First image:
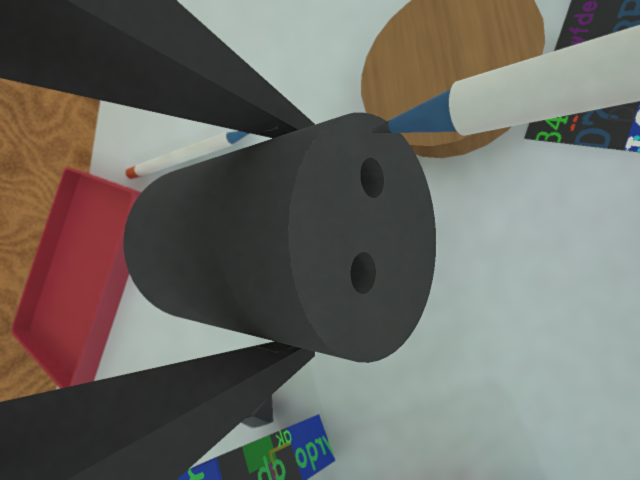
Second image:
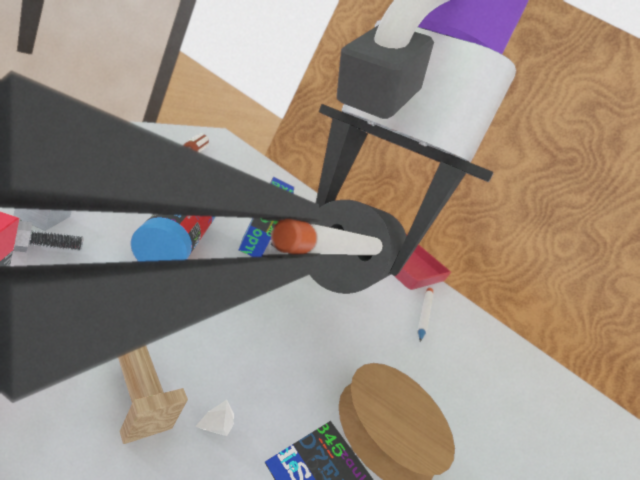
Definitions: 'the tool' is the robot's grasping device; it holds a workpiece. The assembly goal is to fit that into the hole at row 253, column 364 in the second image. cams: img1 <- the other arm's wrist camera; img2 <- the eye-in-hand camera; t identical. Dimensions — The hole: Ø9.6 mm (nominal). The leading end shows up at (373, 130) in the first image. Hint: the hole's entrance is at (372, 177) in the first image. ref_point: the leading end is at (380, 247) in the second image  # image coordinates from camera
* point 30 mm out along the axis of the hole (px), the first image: (508, 155)
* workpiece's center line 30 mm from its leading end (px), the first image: (532, 90)
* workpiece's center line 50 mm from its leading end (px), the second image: (359, 244)
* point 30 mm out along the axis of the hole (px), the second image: (352, 255)
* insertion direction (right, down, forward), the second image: [0.34, -0.01, 0.94]
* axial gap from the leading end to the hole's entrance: 6.6 mm
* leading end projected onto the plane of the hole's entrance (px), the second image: (382, 246)
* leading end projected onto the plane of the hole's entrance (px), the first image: (348, 137)
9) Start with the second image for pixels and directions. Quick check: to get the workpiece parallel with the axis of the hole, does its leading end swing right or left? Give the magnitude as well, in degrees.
left, 1°
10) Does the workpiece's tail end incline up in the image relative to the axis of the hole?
yes
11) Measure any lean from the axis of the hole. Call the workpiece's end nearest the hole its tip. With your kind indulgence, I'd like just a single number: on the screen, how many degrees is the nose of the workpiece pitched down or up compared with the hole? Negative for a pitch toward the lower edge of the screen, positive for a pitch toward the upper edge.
-3°
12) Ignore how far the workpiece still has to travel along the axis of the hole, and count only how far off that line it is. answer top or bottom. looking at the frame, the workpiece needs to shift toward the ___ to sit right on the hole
bottom
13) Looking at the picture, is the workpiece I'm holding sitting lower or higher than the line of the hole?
higher
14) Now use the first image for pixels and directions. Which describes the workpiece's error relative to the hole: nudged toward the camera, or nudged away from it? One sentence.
It's nudged toward the camera.
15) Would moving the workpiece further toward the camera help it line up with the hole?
No
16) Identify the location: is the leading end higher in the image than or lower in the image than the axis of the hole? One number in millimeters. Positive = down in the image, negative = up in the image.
-10.0
